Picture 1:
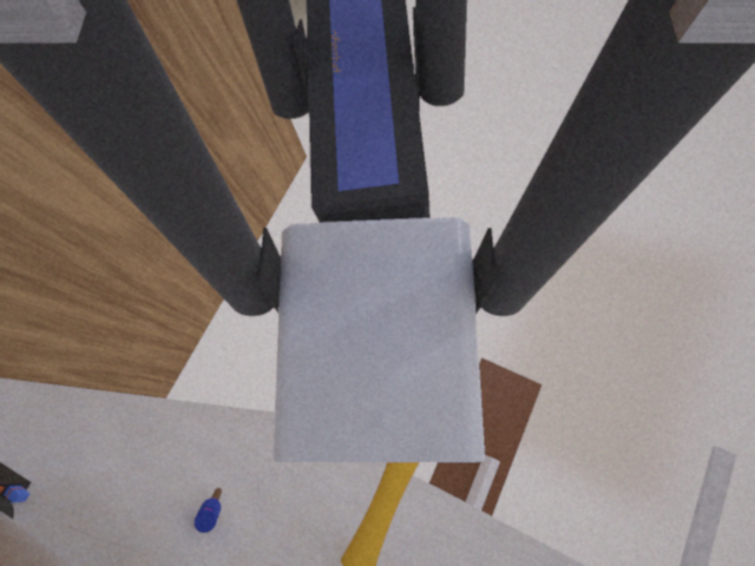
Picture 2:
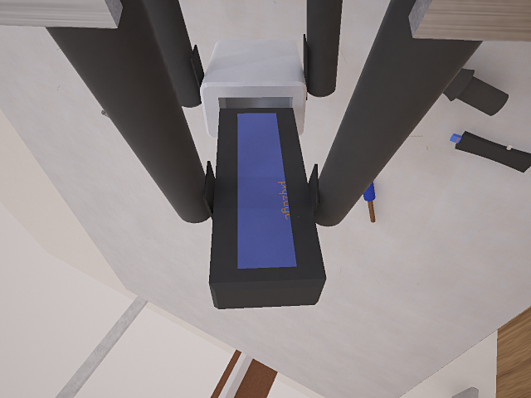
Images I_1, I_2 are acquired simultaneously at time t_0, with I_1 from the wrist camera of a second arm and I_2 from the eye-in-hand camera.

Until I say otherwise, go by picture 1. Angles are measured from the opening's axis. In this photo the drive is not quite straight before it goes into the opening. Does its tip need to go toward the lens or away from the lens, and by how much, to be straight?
Away from the lens, 5.9°
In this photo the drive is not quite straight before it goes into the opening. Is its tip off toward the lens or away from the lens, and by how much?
Toward the lens, 5.9°
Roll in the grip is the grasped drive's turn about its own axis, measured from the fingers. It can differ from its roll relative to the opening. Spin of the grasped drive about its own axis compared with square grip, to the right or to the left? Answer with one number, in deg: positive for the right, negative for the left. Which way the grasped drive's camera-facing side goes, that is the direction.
-0.2
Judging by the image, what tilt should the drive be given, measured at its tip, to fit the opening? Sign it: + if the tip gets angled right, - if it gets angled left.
-3.3°
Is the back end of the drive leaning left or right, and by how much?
Left, 3.3°
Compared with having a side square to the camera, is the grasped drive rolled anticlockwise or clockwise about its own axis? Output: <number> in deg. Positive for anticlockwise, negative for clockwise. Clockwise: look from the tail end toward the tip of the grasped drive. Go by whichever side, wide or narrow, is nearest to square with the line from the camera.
-5.8
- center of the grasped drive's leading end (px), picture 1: (373, 218)
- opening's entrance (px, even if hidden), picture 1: (374, 238)
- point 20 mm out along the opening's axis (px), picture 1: (374, 165)
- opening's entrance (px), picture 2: (255, 114)
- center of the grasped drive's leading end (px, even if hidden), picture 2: (256, 120)
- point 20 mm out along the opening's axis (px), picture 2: (254, 141)
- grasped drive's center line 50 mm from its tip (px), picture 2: (262, 218)
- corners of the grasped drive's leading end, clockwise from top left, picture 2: (223, 109), (288, 108), (286, 131), (225, 132)
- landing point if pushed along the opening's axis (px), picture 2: (256, 114)
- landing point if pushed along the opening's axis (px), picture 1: (373, 238)
